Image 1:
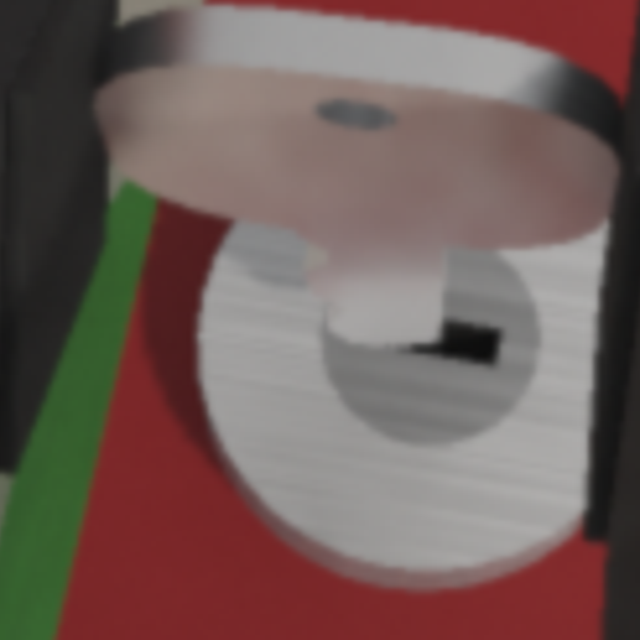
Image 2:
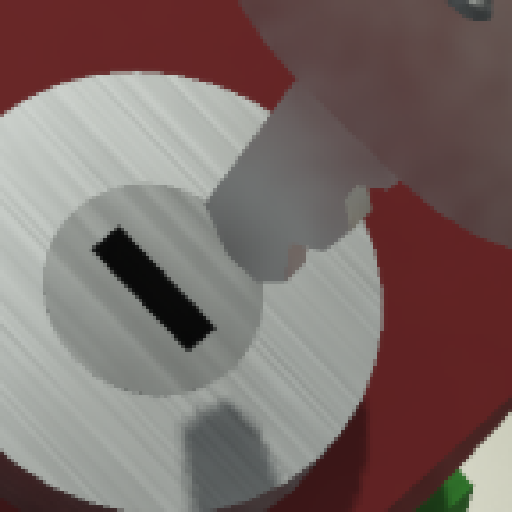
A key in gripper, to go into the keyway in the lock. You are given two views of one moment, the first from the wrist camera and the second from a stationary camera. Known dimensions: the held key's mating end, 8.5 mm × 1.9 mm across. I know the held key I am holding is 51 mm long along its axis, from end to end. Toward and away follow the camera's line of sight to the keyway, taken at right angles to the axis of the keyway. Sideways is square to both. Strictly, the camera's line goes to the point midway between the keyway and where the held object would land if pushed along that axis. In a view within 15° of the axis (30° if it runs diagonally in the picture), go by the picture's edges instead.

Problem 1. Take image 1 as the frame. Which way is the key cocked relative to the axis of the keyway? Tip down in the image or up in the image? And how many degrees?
0°
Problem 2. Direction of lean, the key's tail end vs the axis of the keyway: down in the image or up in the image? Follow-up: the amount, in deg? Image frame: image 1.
0°
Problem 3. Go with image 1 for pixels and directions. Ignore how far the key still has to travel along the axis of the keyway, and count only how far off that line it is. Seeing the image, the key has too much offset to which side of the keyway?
The left
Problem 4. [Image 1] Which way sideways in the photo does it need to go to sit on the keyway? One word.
right
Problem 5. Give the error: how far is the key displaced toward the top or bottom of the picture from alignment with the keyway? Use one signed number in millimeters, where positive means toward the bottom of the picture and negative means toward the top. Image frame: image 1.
+2.1 mm
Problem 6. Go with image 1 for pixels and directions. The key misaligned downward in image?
Yes
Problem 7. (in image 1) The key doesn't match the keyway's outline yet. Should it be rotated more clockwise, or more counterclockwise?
It should be rotated more clockwise.
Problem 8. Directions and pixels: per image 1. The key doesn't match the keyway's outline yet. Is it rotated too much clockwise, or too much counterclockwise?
It's rotated too much counterclockwise.
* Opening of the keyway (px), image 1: (431, 336)
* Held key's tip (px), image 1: (373, 330)
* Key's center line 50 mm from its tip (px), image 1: (358, 54)
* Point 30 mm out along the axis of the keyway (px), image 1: (457, 199)
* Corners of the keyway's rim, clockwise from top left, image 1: (365, 304), (503, 329), (496, 367), (358, 342)
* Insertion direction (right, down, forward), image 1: [-0.11, 0.42, 0.90]
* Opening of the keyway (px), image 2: (153, 288)
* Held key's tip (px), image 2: (250, 257)
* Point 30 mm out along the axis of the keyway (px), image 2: (255, 113)
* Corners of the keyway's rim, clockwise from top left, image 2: (90, 249), (118, 225), (216, 328), (188, 352)
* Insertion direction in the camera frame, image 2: [-0.14, 0.33, 0.93]
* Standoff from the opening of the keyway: 8.9 mm
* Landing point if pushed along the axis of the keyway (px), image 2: (220, 304)
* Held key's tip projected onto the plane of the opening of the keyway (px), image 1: (368, 365)
